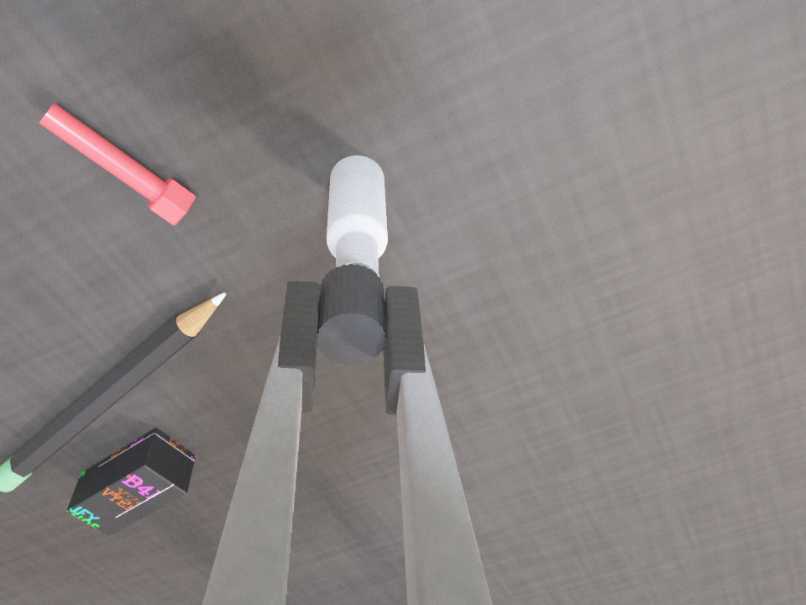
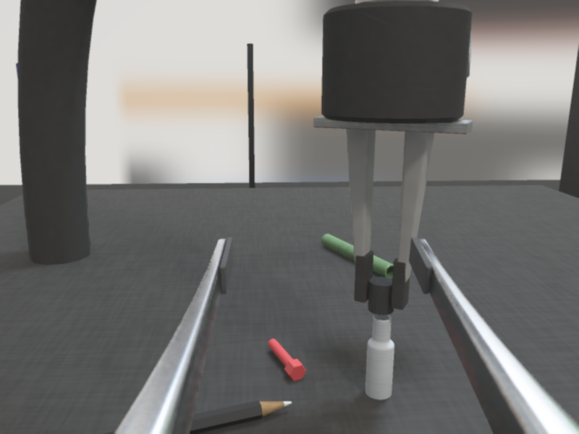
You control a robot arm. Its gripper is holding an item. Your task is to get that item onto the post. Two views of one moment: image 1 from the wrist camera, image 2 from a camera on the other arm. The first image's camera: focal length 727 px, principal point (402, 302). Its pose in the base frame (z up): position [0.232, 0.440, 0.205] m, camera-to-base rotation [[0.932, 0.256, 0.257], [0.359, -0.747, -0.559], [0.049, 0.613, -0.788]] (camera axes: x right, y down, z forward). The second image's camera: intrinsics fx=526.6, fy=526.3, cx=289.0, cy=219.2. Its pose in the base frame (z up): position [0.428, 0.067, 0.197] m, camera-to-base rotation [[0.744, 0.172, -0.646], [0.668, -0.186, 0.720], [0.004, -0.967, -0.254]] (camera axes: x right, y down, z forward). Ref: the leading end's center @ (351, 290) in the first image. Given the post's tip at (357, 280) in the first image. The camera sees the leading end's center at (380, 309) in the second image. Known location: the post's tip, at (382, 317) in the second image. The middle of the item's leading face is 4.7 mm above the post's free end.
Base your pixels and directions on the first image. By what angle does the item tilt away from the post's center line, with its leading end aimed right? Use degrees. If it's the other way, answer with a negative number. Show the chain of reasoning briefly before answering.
Leading end at (351, 290)
10 mm back along its center line: (351, 315)
If it were straight, that would be at (351, 315)
The difference has a component of 0.0 px right
At about 4.16 px/mm, that's 0.0 / 4.16 = 0.0 mm
Its tail end leans asin(0.0 / 10) = 0° that way
Final answer: 0
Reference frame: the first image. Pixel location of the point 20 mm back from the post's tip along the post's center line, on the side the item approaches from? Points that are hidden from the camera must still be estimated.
(357, 330)
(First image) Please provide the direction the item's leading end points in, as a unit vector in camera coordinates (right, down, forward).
[-0.05, -0.61, 0.79]
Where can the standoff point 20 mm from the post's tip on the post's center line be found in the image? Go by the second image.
(383, 287)
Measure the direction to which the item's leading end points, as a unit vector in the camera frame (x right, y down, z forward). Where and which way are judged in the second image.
[0.00, 0.97, 0.25]
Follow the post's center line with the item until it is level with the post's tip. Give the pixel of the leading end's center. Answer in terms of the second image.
(380, 316)
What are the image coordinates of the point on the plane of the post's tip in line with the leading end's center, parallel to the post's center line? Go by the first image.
(352, 279)
